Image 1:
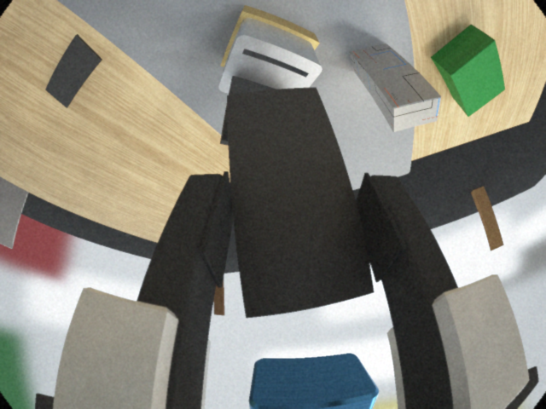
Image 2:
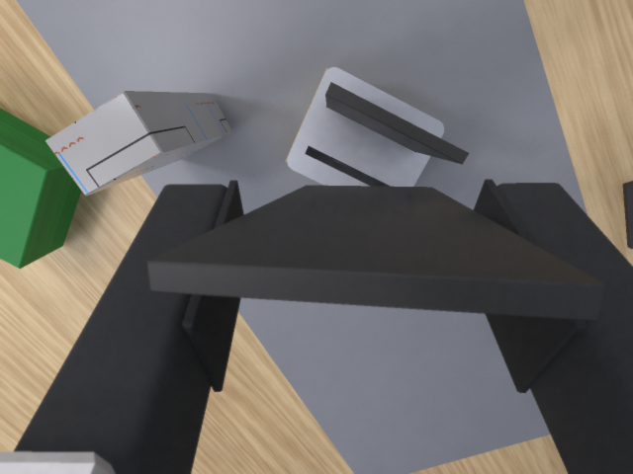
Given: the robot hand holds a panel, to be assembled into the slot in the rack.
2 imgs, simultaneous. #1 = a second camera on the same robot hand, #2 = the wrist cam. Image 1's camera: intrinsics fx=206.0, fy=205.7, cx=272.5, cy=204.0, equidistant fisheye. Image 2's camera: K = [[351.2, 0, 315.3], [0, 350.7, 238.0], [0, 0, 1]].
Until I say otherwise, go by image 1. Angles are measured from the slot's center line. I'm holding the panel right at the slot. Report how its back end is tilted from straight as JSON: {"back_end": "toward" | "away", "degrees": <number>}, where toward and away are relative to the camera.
{"back_end": "away", "degrees": 4}
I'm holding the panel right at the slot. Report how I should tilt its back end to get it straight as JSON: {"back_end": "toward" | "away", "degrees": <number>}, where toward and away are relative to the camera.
{"back_end": "toward", "degrees": 4}
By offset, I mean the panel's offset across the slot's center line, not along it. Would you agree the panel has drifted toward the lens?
Yes
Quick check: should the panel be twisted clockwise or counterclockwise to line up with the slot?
clockwise
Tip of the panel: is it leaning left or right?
Left.
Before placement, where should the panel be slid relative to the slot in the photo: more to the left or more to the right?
It should be slid more to the right.
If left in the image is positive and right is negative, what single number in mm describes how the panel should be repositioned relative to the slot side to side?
-3 mm
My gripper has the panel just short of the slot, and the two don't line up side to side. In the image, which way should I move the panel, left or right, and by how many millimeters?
Right, 3 mm
